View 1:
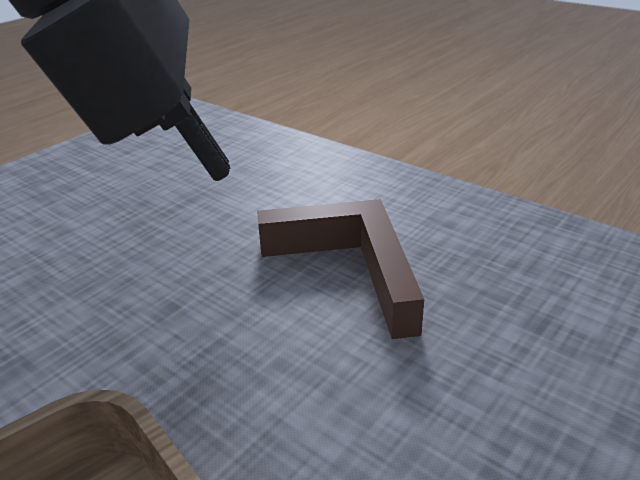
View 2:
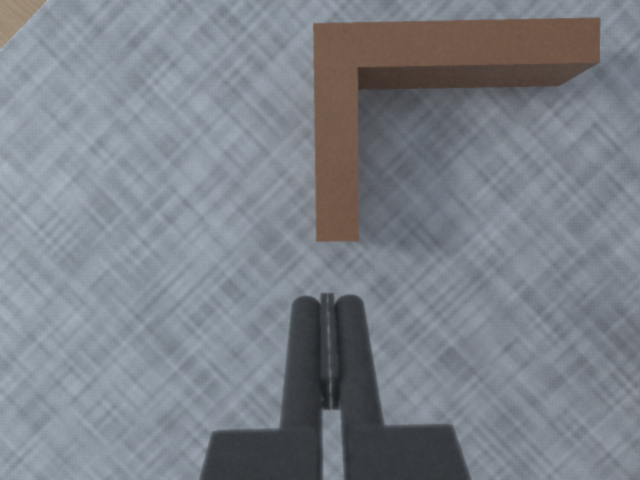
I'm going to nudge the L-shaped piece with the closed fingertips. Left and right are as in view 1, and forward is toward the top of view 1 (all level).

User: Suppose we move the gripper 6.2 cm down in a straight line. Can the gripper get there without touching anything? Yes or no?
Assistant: No
